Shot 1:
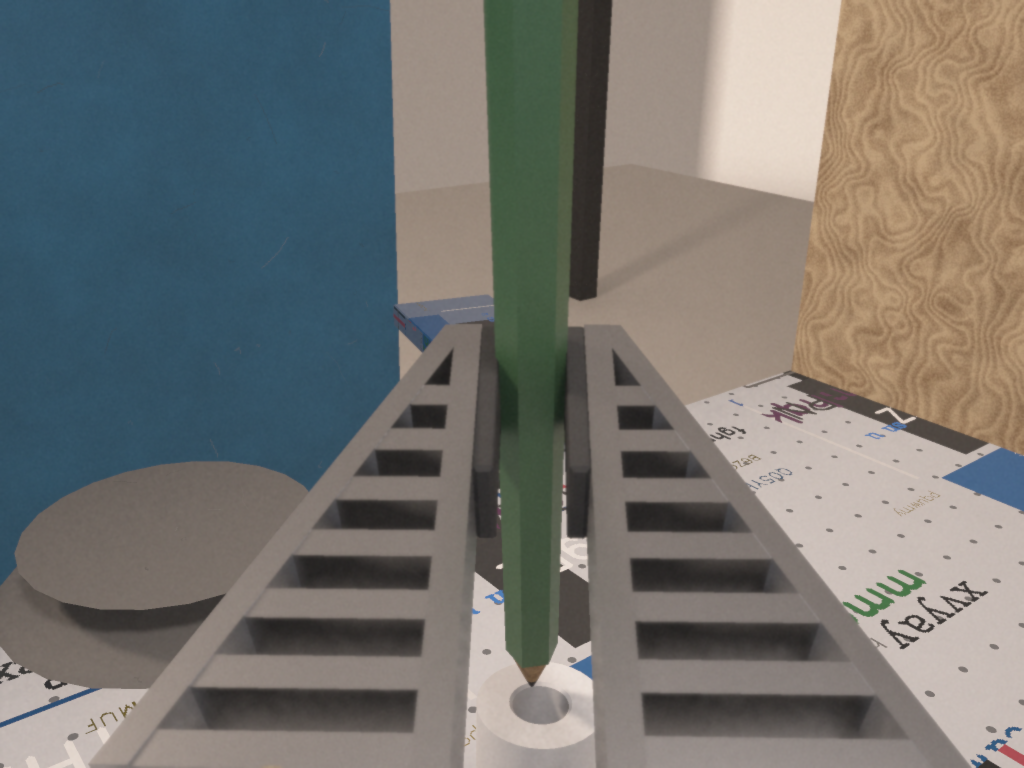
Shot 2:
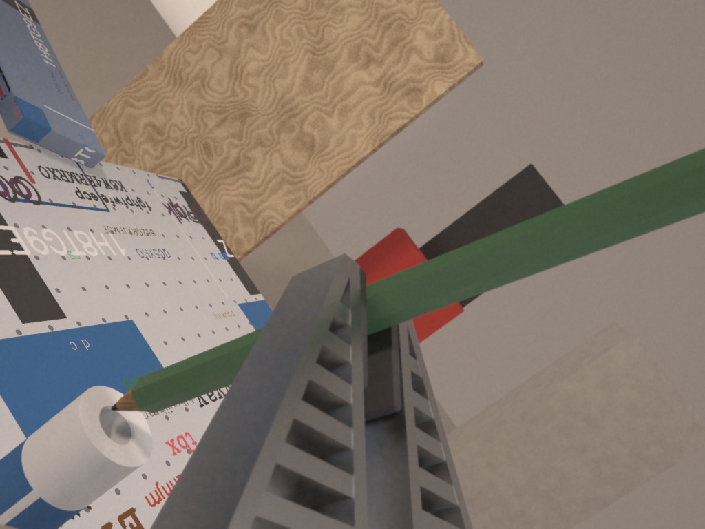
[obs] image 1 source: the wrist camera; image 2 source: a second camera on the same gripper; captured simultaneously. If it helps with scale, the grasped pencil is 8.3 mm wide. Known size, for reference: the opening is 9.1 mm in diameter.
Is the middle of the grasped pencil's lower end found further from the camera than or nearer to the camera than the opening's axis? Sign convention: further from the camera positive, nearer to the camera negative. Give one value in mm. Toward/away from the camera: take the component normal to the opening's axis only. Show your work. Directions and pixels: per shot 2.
Shot 2: leading end at (112, 408), opening at (117, 425)
Shot 1: leading end at (531, 684), opening at (540, 702)
Let g be the gap along the axis, d the offset away from shot 2's camera, and s the offset downward in shot 2
s ≈ -3.6 mm
In shot 2 it looks 1.4 mm out along the axis: 0.82 g + 0.57 d + 0.01 s = 1.4
In shot 1 it looks -1.6 mm across the axis (right is positive): 0.62 d + 0.79 s = -1.6
Solving: g = 0.4 mm, d = 2.0 mm
=> +2.0

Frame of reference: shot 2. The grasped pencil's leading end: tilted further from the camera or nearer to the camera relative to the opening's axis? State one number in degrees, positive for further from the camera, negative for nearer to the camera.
+17

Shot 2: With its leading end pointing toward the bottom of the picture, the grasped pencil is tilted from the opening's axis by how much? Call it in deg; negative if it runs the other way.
-12
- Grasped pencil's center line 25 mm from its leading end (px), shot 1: (531, 595)
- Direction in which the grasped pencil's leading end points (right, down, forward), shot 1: [0.01, 0.73, 0.68]
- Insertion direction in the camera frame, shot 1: [-0.02, 0.93, 0.38]
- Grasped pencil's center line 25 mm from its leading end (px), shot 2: (190, 378)
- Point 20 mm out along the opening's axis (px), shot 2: (182, 374)
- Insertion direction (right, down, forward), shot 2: [-0.78, 0.60, 0.21]
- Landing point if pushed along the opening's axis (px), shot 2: (111, 409)
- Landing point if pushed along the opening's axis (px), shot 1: (531, 686)
